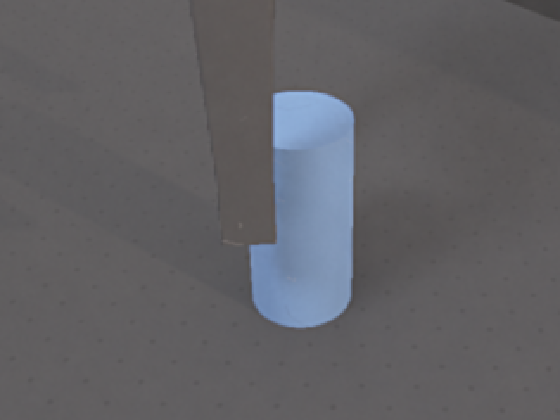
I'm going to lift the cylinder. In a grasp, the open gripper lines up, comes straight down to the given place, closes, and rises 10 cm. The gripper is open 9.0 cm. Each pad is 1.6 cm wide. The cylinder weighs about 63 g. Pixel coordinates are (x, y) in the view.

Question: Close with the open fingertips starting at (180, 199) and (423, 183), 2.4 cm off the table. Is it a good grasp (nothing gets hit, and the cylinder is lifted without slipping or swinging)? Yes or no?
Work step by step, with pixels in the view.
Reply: Way in: clear.
Between the pads: nothing. They close 0.3 cm to the side of it.
Answer: No
